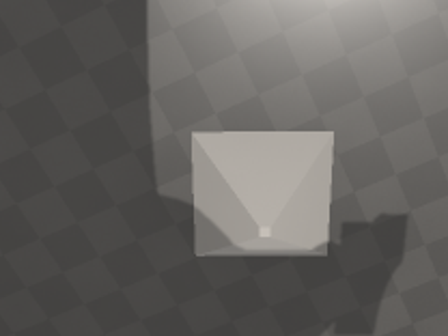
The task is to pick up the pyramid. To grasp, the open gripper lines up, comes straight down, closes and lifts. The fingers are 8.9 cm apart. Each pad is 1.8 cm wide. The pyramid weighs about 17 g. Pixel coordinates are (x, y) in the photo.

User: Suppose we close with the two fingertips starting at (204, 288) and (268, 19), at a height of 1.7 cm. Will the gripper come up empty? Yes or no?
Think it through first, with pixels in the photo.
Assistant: Way in: clear.
The fingers overlap it by 0.5 cm from their tips.
They meet a corner or a slope.
That's too steep for friction to hold.
Answer: Yes
